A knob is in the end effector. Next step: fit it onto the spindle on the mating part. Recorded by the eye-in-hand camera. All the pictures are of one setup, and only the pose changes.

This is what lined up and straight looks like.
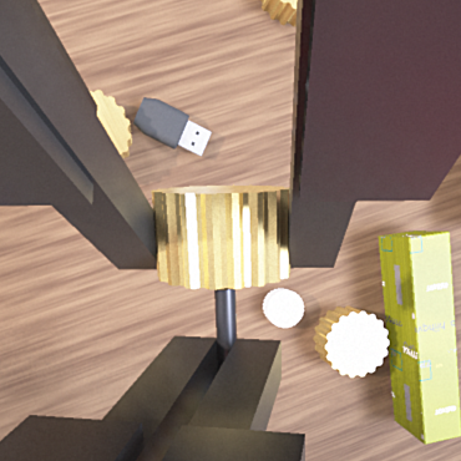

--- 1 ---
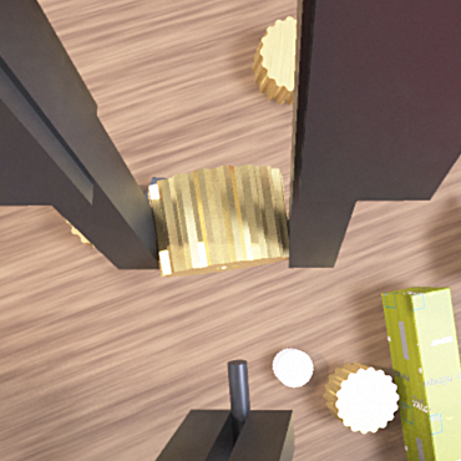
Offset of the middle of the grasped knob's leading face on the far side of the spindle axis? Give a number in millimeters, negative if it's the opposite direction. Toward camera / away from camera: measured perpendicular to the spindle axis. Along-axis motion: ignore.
-4.7
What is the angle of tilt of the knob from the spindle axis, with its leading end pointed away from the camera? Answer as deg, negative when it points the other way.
-9.4
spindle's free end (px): (237, 362)
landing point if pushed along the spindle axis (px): (235, 367)
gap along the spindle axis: 26.9 mm

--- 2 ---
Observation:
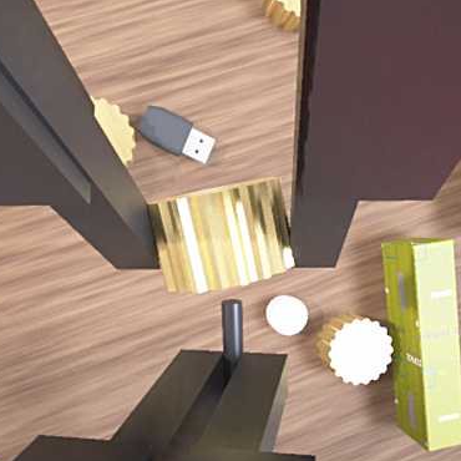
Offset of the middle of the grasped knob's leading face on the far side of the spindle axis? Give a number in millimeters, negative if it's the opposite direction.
1.2
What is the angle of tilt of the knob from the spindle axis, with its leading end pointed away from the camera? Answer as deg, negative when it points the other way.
-1.0
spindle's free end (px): (231, 301)
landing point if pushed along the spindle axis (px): (231, 300)
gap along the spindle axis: 7.2 mm

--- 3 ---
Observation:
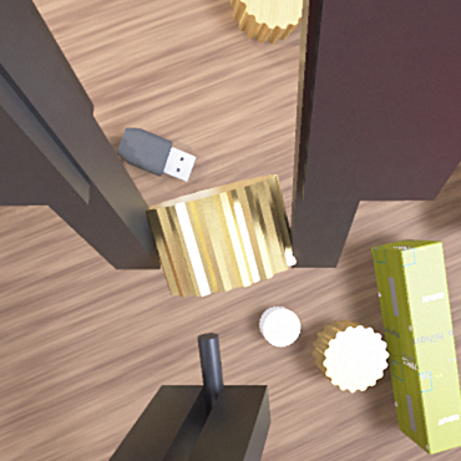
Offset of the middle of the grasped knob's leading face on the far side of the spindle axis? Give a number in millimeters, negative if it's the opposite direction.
3.7
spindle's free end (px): (207, 336)
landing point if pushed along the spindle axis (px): (238, 328)
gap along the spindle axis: 15.0 mm

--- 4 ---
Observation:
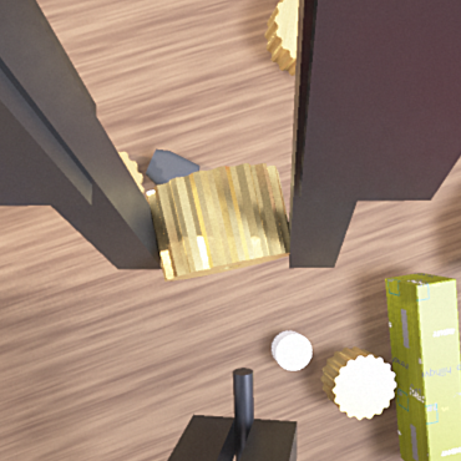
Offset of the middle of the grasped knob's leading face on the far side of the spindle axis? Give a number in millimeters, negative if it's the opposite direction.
1.9
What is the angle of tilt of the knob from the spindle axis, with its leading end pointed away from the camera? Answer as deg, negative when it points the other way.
-14.1
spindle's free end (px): (242, 371)
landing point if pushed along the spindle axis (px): (233, 369)
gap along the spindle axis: 28.2 mm

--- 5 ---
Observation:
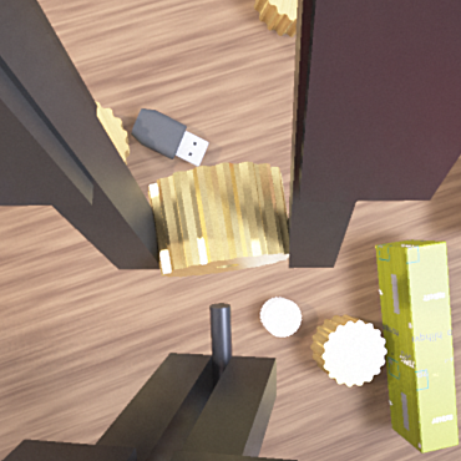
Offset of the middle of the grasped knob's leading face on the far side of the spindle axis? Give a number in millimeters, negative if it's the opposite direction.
-0.5
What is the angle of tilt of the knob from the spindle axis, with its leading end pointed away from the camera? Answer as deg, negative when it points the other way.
-16.5
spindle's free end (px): (220, 305)
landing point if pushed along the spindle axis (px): (229, 305)
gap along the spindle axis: 10.6 mm
